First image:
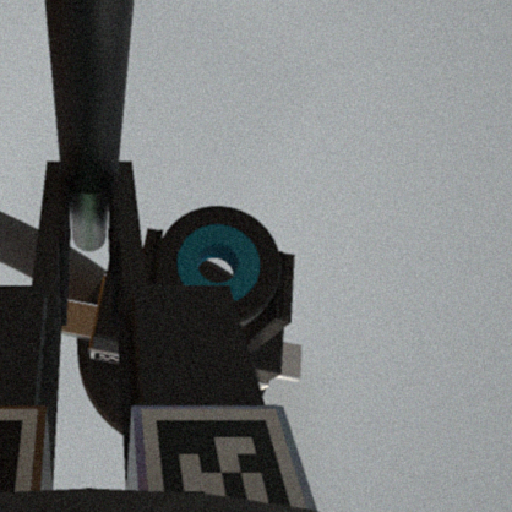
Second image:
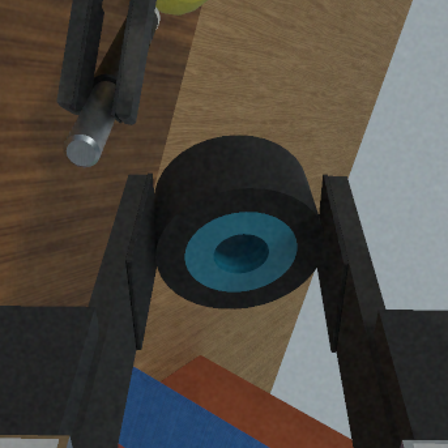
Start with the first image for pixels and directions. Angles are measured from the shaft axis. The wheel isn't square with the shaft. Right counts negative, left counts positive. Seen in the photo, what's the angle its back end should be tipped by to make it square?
6°

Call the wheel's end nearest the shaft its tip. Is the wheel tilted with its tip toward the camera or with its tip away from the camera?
It's tilted 9° with its tip toward the camera.

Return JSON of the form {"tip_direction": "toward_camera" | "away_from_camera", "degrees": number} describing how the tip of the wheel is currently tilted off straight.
{"tip_direction": "toward_camera", "degrees": 9}

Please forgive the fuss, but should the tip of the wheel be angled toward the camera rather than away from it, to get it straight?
No

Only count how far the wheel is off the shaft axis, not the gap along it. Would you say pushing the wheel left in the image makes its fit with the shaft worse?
No
